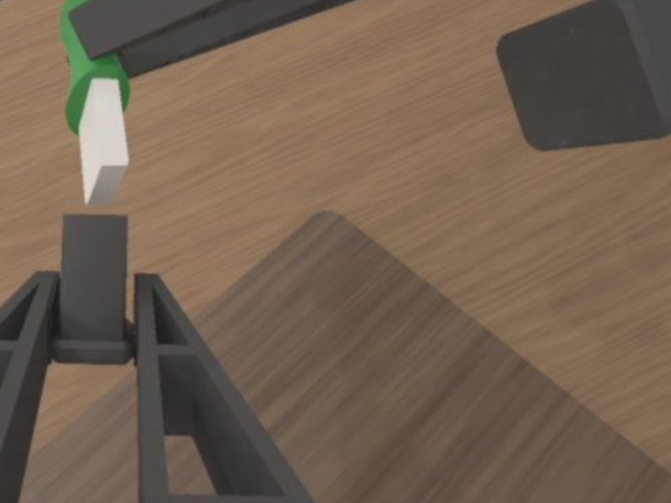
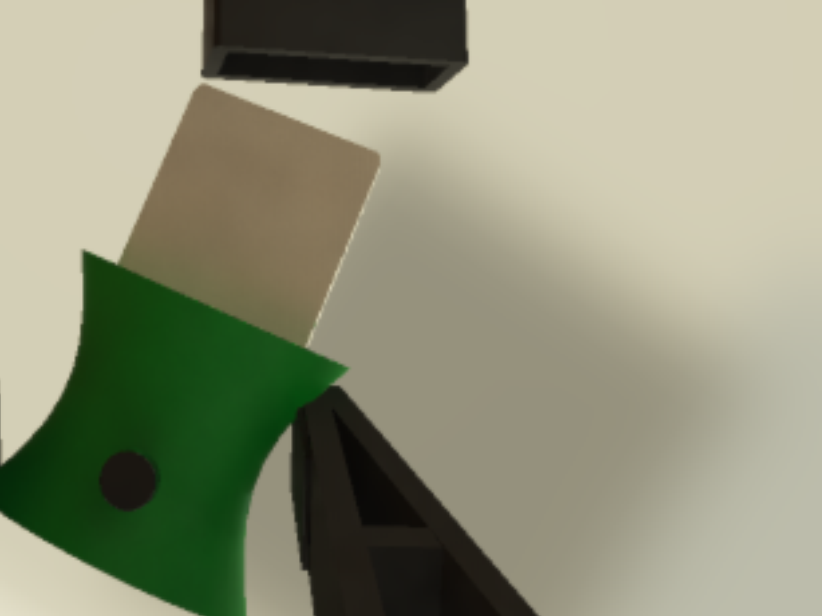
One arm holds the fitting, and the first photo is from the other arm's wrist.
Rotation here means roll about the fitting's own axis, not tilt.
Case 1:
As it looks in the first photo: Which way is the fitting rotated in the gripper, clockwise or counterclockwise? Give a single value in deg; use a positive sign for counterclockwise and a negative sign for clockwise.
-7.7

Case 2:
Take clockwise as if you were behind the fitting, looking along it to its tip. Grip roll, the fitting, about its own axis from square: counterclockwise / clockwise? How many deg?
counterclockwise, 7.7 degrees

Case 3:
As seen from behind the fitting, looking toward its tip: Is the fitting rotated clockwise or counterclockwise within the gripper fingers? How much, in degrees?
counterclockwise, 7.7 degrees
